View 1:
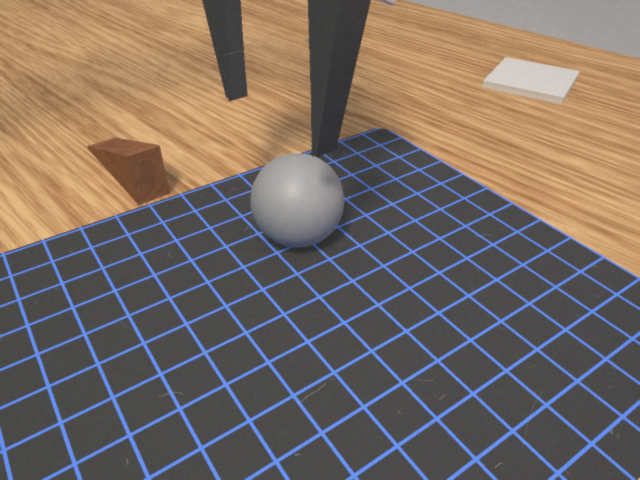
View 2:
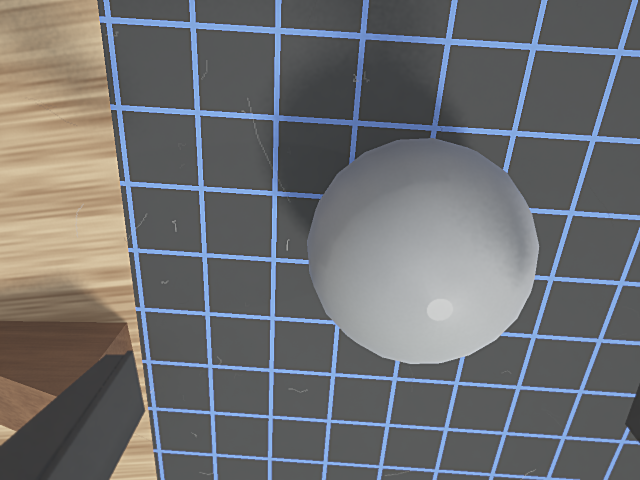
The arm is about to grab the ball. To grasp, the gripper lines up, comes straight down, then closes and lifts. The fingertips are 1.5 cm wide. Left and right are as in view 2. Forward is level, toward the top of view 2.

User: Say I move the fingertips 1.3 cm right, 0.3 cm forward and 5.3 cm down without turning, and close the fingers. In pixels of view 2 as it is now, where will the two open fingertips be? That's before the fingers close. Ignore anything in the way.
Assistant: (252, 252) and (575, 257)

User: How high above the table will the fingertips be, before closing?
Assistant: 3.4 cm

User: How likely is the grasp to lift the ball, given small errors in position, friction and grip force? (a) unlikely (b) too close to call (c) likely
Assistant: c
